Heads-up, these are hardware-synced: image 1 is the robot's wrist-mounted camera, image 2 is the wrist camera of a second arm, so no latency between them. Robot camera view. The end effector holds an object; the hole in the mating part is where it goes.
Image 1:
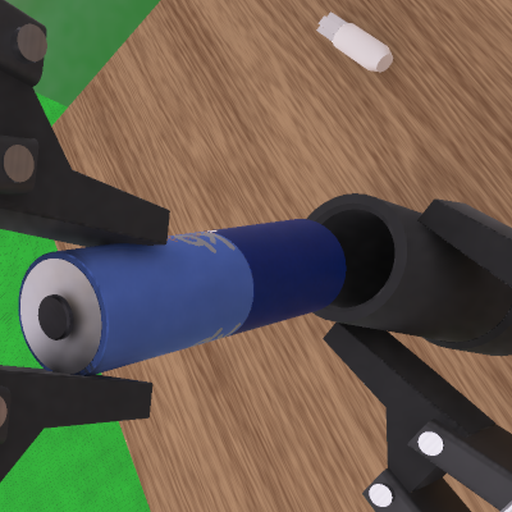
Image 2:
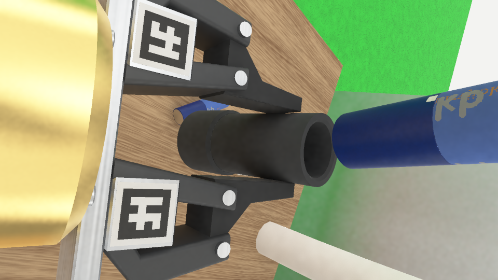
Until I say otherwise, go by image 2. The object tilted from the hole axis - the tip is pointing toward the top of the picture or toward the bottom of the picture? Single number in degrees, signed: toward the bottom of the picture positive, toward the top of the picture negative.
+8.4
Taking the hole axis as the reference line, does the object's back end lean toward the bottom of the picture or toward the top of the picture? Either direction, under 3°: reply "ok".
Up
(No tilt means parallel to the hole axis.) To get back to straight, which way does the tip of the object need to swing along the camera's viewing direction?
Toward the camera
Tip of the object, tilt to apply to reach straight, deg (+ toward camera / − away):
13.7°
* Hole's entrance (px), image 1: (344, 257)
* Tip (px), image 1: (301, 265)
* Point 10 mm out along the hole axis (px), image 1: (313, 249)
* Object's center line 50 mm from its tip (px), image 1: (129, 301)
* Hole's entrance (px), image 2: (320, 150)
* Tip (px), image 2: (350, 140)
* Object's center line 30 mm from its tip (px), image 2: (448, 128)
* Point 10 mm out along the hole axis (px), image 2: (347, 152)
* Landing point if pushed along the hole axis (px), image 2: (321, 139)
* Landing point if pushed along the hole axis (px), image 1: (334, 273)
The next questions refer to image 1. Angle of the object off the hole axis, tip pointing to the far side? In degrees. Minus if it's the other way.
+9.8
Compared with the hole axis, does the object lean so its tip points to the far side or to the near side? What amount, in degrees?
Far side, 9.8°
